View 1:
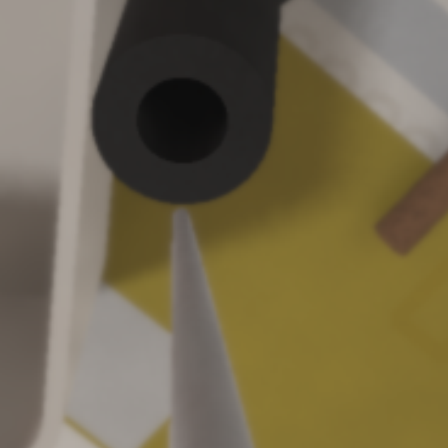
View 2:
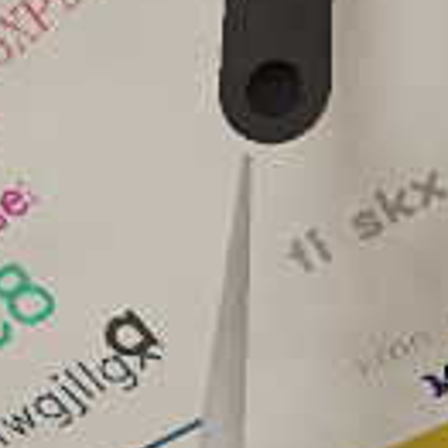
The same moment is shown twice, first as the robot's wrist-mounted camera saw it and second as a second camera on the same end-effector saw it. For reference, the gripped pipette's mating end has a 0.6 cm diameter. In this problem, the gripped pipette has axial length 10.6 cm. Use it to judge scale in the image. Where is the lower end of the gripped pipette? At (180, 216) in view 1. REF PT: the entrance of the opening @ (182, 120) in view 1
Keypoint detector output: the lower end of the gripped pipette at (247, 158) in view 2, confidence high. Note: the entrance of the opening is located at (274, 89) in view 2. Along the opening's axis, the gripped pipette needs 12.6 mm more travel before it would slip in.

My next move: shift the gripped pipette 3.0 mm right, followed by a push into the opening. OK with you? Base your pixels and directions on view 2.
No. Swing the gripped pipette's rear end 6° to the near side, pivoting on its tip. Then make that move, and slide it straight in.

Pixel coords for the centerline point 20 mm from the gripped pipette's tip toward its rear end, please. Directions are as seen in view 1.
(196, 335)

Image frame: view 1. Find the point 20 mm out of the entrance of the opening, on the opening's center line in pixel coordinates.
(162, 217)

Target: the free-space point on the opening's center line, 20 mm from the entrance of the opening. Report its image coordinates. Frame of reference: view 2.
(270, 200)

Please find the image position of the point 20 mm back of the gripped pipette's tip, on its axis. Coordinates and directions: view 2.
(235, 292)

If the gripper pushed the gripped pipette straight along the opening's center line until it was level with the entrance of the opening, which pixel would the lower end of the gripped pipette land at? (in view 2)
(250, 89)

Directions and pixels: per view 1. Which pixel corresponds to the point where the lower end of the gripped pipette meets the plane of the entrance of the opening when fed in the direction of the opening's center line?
(191, 155)
